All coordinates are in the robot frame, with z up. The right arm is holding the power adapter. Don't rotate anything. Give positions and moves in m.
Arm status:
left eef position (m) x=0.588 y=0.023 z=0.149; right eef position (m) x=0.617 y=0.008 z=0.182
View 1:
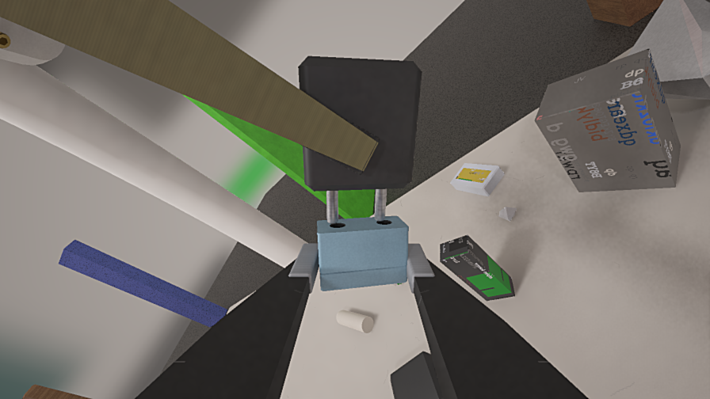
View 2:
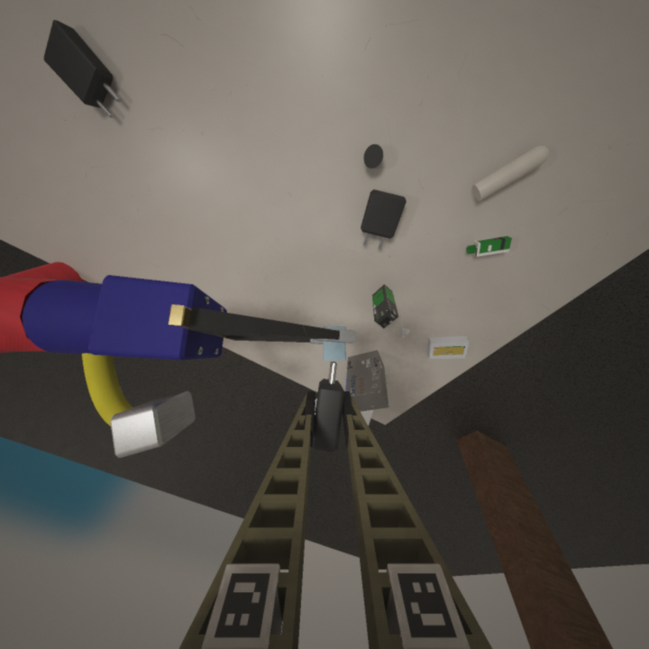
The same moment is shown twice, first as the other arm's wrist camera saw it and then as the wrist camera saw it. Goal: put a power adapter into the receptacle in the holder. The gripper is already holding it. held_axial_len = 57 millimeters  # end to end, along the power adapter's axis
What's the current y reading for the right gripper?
0.008 m
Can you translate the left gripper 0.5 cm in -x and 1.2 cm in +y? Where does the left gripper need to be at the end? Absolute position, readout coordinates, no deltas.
x=0.583 y=0.035 z=0.149
